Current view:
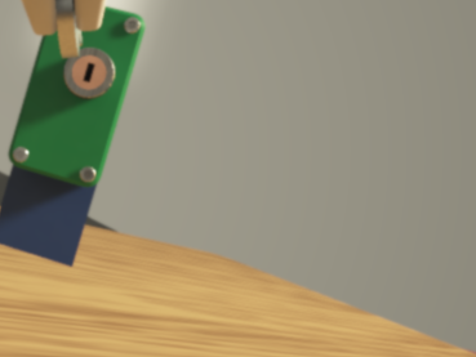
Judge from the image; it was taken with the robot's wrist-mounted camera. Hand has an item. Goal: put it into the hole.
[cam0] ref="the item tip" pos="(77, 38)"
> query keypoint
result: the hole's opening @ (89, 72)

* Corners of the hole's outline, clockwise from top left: (88, 62), (95, 64), (89, 82), (82, 80)
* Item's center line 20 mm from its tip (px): (73, 26)
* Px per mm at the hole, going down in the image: 2.5

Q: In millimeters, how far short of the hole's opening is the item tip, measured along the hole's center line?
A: Can't tell exactly when looking along the axis: roughly 65 to 93 mm. A side view would help.
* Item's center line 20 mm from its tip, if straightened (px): (76, 25)
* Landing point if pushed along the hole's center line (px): (79, 70)

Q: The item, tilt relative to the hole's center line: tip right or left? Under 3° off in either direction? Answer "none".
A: none

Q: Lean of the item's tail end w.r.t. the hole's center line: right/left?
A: Left

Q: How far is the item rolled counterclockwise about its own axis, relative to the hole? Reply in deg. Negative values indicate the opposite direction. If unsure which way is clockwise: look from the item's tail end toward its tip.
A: 21

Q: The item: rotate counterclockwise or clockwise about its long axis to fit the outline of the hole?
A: Clockwise

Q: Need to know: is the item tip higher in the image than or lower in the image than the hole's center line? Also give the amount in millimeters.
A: 1.0 mm higher

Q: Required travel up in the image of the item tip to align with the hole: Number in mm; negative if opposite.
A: -1.0
